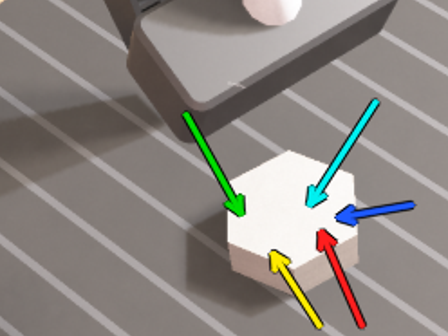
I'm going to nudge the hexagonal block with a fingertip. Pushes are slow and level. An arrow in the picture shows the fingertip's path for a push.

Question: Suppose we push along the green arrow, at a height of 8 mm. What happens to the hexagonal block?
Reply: It slides, and turns counterclockwise by about 20° (seen from above).
